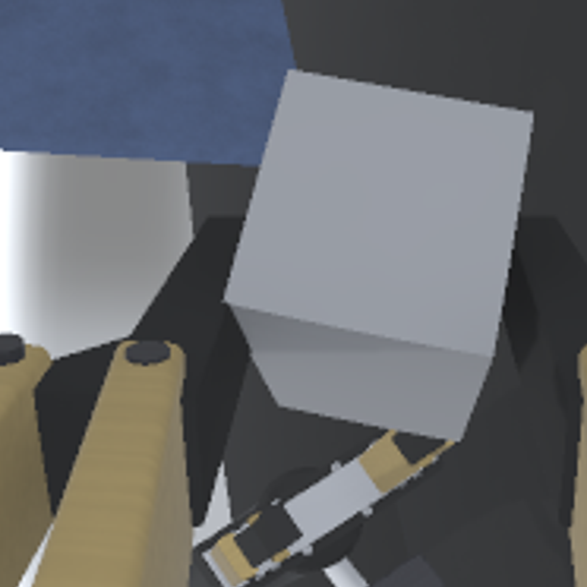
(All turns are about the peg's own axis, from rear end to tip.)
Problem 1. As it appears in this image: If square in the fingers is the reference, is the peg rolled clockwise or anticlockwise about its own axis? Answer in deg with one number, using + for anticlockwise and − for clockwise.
-12
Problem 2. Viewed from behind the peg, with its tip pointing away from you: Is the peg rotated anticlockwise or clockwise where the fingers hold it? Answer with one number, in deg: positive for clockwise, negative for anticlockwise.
12
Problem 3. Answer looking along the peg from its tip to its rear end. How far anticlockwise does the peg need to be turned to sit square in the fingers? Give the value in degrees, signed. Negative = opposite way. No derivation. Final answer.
-12
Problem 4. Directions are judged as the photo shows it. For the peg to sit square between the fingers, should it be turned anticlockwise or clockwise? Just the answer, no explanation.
anticlockwise
